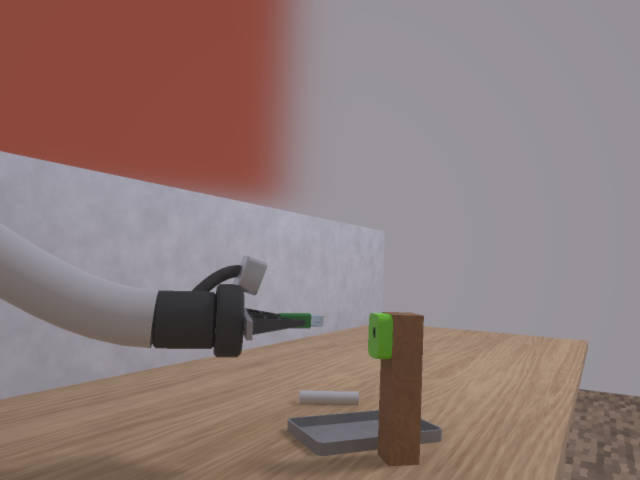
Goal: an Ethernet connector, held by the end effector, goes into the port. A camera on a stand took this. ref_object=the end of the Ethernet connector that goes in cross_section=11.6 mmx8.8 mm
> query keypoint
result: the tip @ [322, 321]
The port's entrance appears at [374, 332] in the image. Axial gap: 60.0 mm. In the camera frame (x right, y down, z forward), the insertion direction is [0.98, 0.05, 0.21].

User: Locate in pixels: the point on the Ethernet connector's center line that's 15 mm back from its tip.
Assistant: [309, 320]

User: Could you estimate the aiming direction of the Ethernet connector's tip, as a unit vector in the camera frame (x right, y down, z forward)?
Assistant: [0.96, 0.05, 0.28]

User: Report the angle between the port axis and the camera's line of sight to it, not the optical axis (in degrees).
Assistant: 72°

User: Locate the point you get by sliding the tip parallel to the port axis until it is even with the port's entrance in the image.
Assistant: [374, 321]

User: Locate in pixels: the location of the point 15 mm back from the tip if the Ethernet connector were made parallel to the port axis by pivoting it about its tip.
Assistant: [309, 320]

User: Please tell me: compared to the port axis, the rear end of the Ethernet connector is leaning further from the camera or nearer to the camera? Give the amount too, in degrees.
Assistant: nearer, 4°

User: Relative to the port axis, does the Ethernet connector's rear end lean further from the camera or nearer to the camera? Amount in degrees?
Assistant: nearer, 4°

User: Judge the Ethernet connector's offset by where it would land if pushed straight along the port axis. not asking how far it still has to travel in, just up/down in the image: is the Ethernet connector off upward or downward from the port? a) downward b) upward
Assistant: b

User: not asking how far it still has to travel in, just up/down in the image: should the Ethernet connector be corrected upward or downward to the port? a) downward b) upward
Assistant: a

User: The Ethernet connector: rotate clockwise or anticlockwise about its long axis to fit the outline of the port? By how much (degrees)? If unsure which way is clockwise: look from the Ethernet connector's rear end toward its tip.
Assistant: Unclear from this view: probably between 36° clockwise and 8° anticlockwise. I'd look again from closer, or from another side.
